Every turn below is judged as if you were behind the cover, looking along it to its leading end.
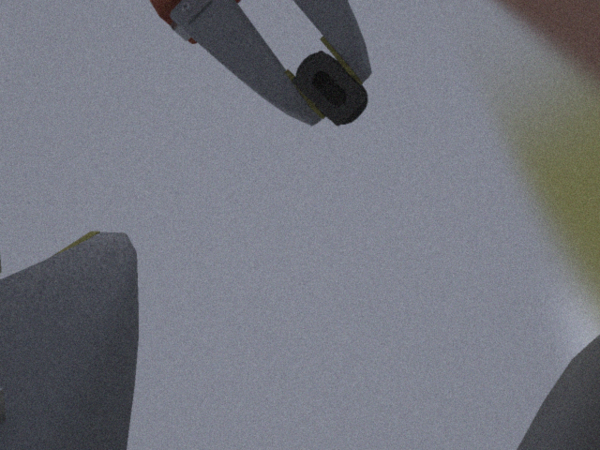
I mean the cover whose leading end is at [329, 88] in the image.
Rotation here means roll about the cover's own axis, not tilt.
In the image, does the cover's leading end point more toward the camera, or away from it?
toward
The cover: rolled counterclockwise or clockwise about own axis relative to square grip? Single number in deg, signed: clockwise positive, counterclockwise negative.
+4.5
